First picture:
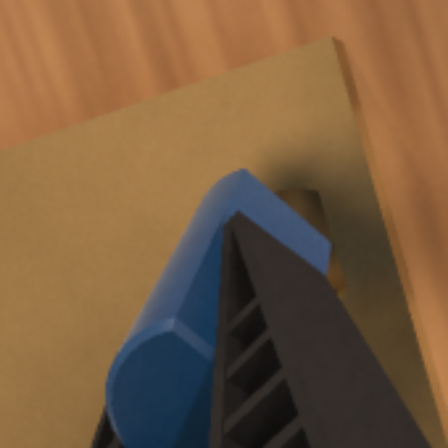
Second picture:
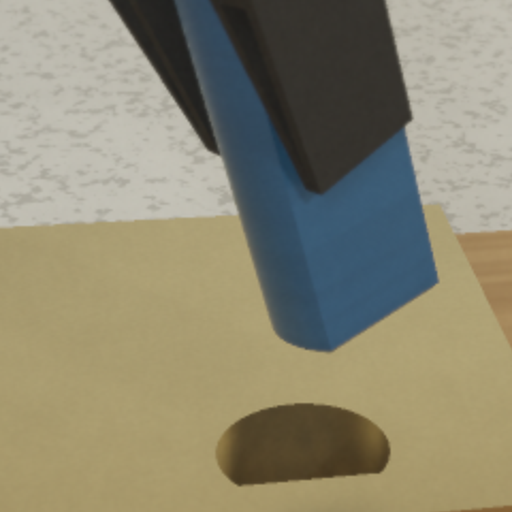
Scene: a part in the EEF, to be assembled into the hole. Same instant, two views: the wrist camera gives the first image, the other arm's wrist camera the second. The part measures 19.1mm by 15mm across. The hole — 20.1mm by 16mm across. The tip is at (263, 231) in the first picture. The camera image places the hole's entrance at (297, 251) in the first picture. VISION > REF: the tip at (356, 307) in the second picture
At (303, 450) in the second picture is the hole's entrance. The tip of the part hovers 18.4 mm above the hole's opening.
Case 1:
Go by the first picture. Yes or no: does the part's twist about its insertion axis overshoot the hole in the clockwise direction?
No

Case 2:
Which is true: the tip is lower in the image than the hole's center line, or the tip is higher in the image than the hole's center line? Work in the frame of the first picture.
higher

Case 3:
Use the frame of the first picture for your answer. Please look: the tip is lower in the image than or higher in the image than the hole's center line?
higher

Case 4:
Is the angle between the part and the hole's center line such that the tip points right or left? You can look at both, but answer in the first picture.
left

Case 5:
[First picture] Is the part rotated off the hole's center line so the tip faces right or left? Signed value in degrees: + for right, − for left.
-4

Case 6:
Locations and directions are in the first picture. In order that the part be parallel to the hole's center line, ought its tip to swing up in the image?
no

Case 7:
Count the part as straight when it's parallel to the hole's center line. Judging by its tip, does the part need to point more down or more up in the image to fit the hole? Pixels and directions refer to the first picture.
down
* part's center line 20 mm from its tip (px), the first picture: (243, 291)
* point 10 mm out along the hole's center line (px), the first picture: (286, 262)
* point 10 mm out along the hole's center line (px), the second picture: (303, 376)
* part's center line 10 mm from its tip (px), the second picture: (336, 229)
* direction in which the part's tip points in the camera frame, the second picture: [0.17, 0.82, 0.55]
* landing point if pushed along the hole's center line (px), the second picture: (354, 445)
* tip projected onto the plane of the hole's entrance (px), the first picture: (286, 215)

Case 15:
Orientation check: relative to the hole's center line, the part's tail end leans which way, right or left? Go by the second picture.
left

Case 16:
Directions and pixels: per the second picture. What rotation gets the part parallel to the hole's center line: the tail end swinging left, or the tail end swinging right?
right
